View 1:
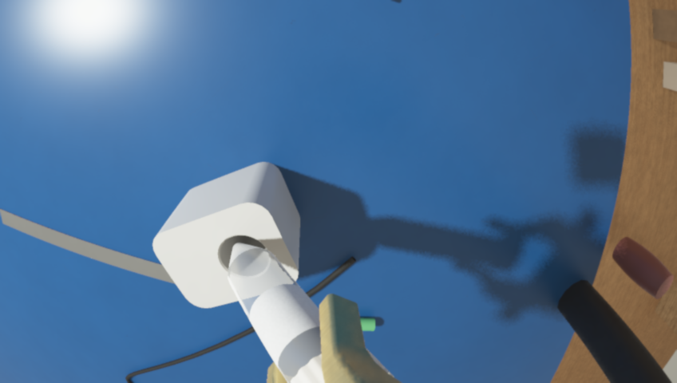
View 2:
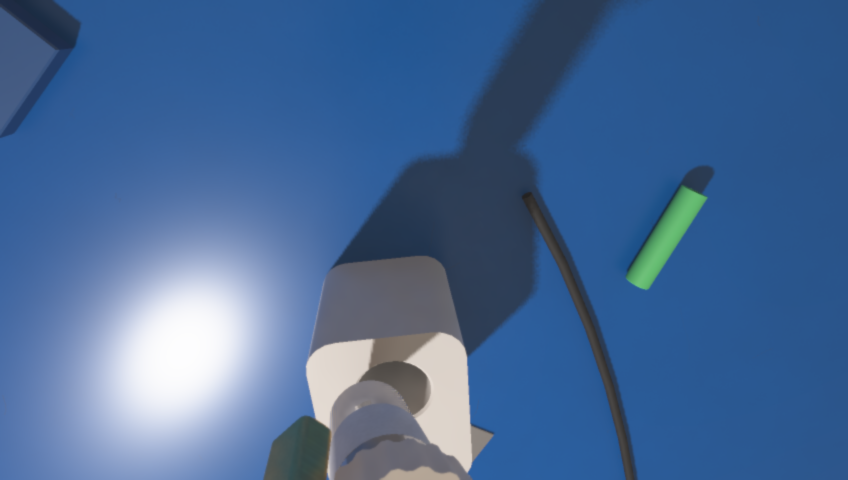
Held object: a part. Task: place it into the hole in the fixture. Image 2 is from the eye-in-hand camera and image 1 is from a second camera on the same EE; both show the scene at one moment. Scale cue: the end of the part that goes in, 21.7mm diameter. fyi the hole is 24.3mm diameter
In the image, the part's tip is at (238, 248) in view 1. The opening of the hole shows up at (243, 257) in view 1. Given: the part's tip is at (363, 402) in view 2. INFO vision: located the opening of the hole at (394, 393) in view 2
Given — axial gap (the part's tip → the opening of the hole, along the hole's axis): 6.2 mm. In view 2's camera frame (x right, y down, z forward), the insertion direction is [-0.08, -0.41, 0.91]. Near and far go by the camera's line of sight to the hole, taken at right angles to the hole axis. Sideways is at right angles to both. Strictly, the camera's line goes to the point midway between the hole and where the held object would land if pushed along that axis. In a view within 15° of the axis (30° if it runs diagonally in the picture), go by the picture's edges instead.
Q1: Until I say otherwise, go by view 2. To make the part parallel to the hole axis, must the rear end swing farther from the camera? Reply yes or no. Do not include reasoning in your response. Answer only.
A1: Yes
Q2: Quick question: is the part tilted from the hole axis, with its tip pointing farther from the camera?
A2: Yes
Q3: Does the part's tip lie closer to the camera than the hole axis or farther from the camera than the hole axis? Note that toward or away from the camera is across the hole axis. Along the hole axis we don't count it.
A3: Closer
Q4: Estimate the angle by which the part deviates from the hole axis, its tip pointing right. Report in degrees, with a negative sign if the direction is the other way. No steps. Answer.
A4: -6
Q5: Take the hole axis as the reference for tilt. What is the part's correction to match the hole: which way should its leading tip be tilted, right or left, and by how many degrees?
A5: Right, 6 degrees
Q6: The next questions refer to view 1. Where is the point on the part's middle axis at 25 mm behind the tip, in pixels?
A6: (258, 278)
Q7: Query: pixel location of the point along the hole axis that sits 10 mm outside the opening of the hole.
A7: (240, 270)
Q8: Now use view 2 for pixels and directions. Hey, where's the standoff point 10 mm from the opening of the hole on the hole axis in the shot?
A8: (395, 415)
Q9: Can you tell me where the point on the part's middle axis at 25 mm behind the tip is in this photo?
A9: (370, 426)
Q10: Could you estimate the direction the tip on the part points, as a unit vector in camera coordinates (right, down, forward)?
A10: [-0.19, 0.06, 0.98]
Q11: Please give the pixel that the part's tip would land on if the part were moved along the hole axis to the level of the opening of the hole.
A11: (364, 389)
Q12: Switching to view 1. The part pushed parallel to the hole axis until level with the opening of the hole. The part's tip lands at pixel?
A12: (240, 240)
